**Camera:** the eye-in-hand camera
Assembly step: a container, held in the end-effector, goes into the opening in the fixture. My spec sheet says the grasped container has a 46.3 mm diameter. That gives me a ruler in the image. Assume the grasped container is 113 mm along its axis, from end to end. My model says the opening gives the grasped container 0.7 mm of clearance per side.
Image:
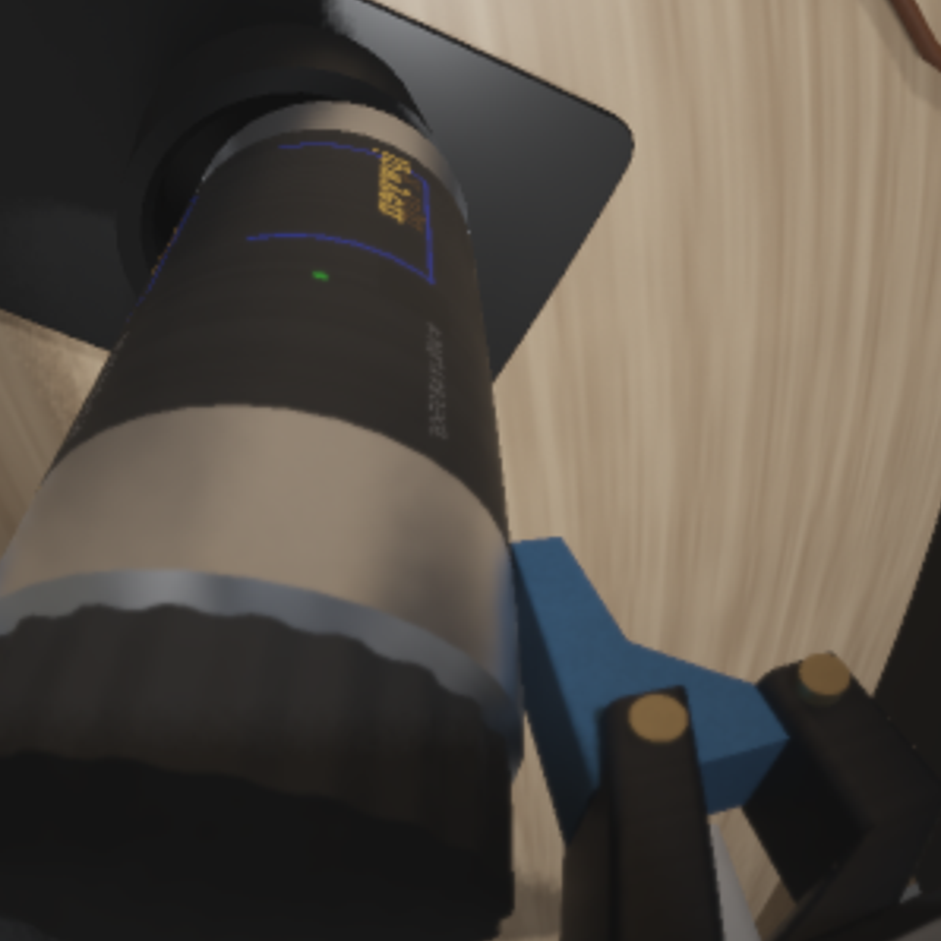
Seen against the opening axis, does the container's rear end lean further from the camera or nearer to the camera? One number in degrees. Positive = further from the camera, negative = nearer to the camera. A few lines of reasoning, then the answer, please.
If it were straight, the container would be seen about 27° from end-on
It's seen about 26° from end-on
Its rear end leans 27 - 26 = 1° nearer to the camera, so its leading end points further from the camera
Answer: -1
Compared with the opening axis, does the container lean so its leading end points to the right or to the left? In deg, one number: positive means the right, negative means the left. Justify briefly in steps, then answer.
Leading end at [330, 227]
50 mm back along its center line: [299, 406]
If it were straight, that would be at [367, 410]
The difference has a component of 66.3 px to the left
At about 8.3 px/mm, that's 66.3 / 8.3 = 8.0 mm
Its rear end leans asin(8.0 / 50) = 9° that way, so its leading end points to the right
Answer: 9
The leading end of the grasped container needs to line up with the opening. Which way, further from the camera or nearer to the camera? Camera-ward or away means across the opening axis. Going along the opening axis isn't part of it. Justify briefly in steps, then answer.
Leading end at [330, 227], opening at [288, 233]
Gap along the axis ≈ 3.6 mm
Pushed straight in, it lands at [328, 218]
Its miss has a component of 8.6 px nearer to the camera
Scale that way ≈ 5.13 px/mm
Offset = 8.6 / 5.13 = 1.7 mm
Answer: Further
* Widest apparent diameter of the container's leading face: 247 px
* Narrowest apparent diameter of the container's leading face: 221 px
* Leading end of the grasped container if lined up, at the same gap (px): [289, 243]
